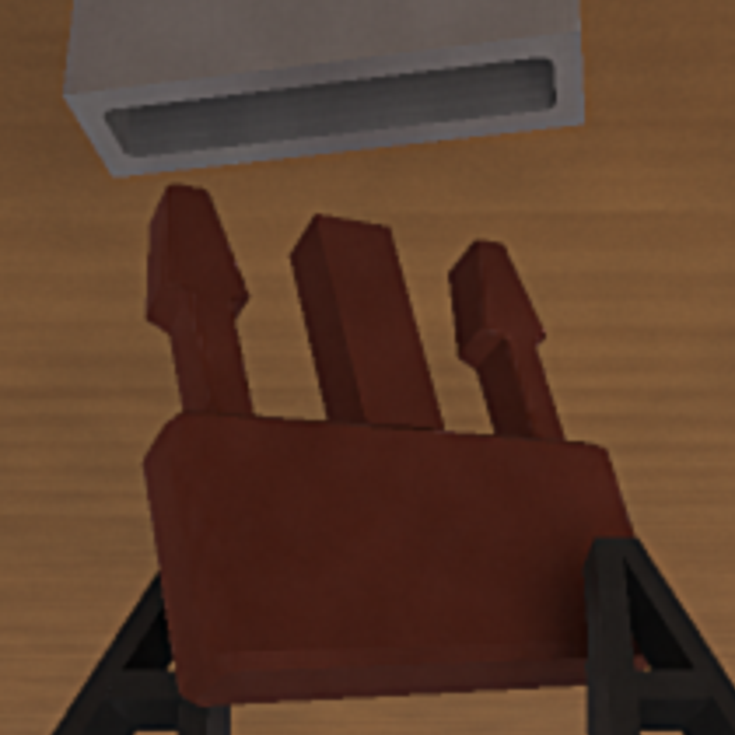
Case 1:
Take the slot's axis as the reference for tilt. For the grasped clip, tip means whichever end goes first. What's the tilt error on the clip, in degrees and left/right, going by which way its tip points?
13° left
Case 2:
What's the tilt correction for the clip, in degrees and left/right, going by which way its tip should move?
13° right
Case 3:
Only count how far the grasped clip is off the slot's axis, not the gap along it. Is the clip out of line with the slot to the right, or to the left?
right
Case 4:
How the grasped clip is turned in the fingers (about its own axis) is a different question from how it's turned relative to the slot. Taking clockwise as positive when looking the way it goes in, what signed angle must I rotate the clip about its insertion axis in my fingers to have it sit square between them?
-29°
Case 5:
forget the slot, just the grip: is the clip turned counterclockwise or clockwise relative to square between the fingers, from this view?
clockwise
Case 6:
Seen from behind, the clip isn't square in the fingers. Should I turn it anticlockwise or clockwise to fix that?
anticlockwise
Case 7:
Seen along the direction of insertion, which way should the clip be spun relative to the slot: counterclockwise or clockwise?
It should be spun counterclockwise.
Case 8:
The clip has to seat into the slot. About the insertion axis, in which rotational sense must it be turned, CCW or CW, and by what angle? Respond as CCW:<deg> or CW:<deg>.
CCW:39
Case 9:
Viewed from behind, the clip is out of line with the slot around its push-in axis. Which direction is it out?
Clockwise
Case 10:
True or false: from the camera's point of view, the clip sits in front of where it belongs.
False
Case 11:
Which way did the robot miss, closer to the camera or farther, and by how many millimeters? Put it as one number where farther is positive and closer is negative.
+9.5 mm
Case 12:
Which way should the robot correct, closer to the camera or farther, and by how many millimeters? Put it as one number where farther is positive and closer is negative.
-9.5 mm
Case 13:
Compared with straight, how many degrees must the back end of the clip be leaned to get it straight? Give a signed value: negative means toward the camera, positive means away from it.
+4°
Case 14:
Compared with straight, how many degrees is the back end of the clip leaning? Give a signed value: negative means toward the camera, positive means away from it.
-4°
